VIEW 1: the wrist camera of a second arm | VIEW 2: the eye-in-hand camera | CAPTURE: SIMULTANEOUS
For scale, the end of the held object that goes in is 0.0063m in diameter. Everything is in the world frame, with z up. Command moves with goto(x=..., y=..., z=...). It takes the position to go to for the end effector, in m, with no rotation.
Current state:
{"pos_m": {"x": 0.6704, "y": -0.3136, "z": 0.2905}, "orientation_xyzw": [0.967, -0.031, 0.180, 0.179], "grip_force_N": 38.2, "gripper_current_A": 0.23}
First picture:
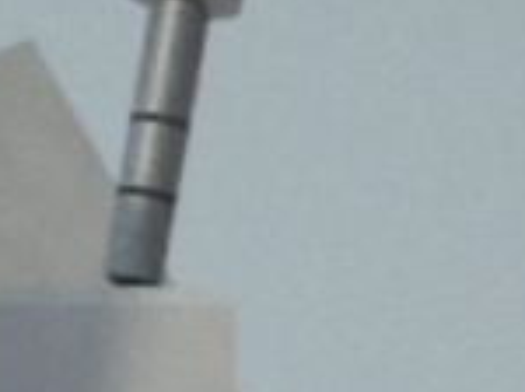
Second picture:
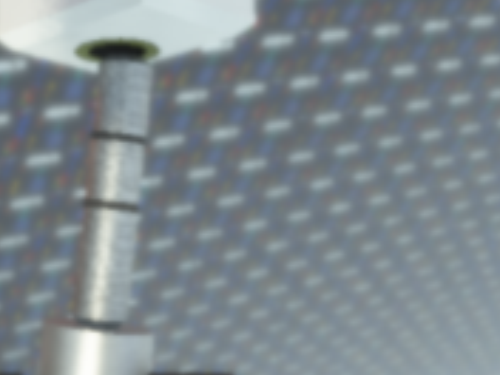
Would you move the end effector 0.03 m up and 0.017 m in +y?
goto(x=0.6704, y=-0.2966, z=0.3205)
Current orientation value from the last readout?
[0.967, -0.031, 0.180, 0.179]
